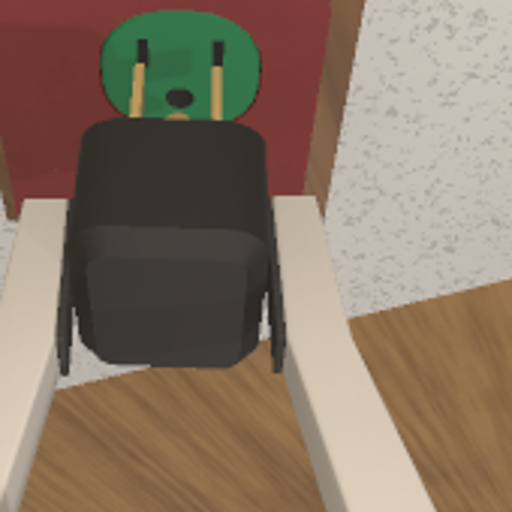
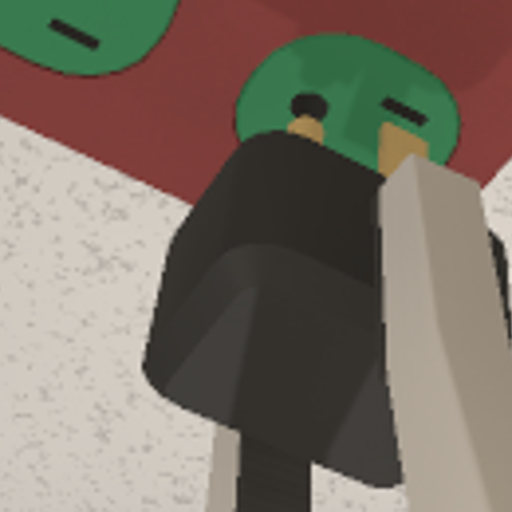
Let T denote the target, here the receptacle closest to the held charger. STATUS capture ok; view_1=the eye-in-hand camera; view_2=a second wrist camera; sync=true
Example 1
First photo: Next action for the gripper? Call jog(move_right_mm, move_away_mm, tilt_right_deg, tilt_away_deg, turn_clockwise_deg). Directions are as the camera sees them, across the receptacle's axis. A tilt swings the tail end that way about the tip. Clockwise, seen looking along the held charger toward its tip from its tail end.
jog(0.1, -0.2, 0, 0, 0)
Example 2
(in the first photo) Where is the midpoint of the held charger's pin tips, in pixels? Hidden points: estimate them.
(178, 97)
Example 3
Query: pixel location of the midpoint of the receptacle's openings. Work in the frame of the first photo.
(180, 75)
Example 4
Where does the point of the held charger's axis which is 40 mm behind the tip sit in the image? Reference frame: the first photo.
(168, 303)
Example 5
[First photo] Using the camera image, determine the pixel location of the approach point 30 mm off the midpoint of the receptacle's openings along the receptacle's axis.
(173, 216)
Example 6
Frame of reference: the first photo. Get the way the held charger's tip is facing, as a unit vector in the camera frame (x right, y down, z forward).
[0.04, -0.75, 0.66]
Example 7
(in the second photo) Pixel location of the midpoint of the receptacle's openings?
(347, 126)
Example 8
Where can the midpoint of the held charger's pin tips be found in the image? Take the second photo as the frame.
(344, 148)
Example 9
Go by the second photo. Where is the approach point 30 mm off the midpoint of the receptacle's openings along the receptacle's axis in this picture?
(336, 282)
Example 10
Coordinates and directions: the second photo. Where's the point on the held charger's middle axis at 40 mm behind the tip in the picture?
(327, 378)
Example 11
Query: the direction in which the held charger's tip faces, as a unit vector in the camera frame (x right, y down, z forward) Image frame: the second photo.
[0.04, -0.62, 0.78]
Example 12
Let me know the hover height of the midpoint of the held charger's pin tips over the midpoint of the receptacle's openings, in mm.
5.0 mm
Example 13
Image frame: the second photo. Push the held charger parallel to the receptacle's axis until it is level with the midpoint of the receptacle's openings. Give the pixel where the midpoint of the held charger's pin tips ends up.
(346, 125)
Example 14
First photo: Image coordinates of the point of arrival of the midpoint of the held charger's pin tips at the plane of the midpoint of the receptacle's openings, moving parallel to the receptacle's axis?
(179, 76)
